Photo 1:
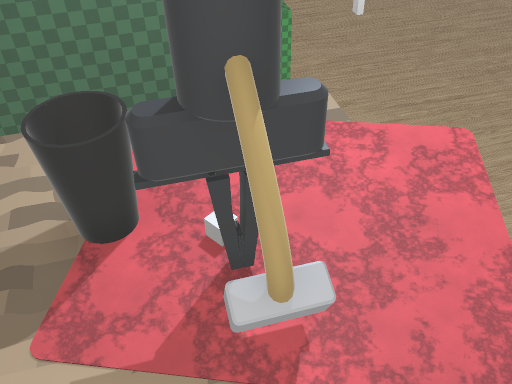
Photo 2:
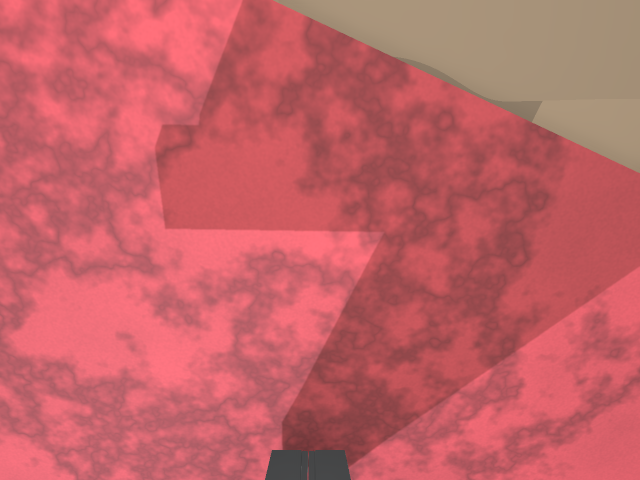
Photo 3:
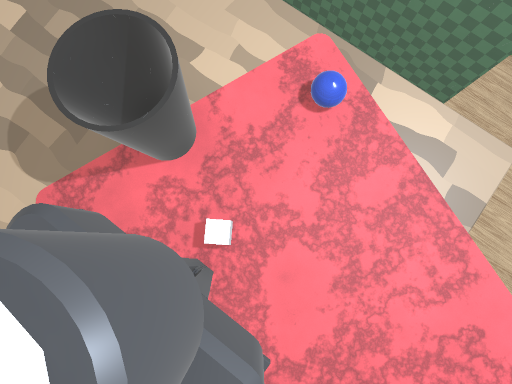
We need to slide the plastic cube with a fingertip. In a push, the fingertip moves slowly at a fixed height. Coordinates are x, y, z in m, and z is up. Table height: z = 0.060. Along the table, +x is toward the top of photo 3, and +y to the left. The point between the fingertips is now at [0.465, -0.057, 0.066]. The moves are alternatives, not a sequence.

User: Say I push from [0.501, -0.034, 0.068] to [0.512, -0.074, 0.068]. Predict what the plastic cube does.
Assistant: It slides, and turns clockwise by about 35° (seen from above).

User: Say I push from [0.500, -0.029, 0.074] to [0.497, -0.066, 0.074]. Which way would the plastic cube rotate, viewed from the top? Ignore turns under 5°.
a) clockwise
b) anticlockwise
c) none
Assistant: b

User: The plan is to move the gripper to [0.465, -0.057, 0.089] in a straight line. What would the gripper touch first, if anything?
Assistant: Nothing
